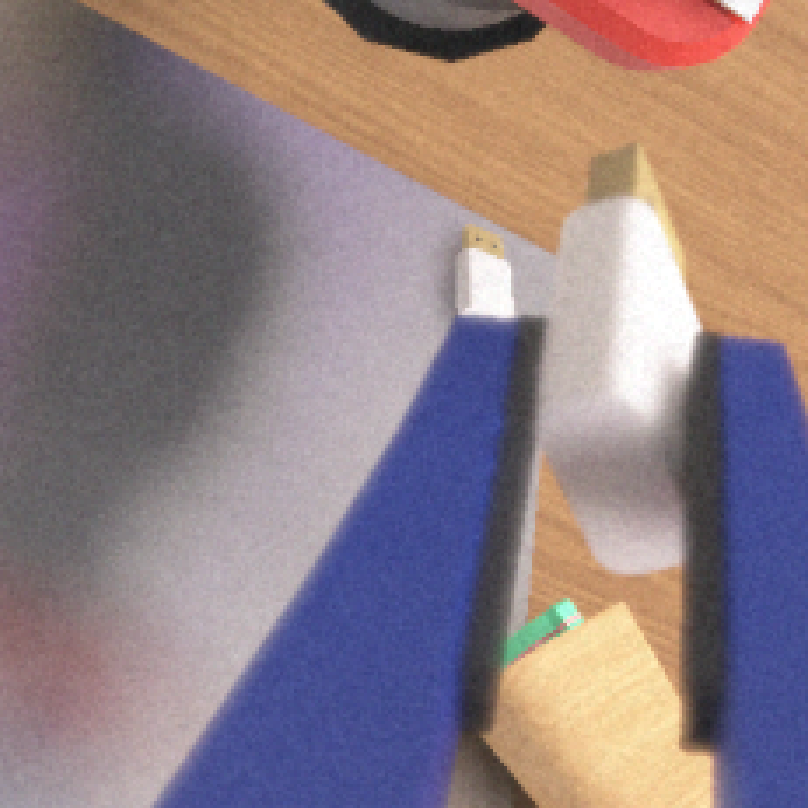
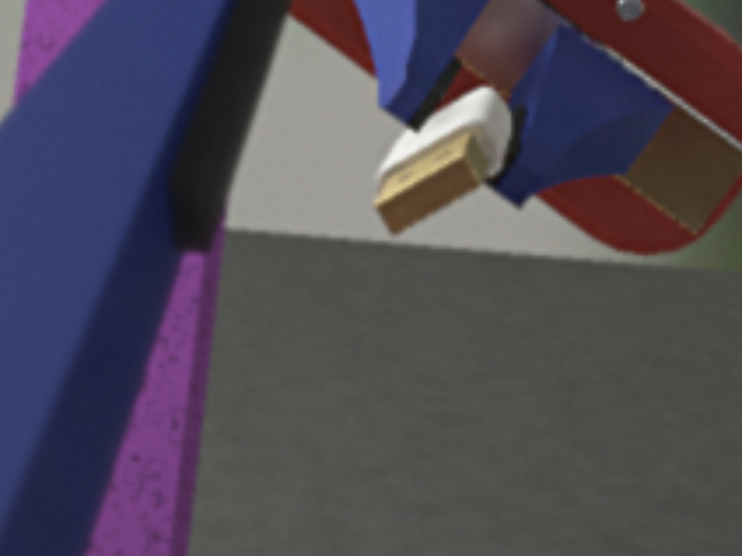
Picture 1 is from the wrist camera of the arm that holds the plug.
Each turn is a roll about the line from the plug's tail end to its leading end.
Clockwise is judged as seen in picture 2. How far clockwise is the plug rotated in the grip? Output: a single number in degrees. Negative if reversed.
24
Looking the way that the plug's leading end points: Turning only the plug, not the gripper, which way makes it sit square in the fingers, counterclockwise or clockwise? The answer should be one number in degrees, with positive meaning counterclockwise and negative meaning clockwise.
-24
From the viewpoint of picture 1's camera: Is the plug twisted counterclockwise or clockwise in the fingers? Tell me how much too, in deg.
counterclockwise, 24 degrees
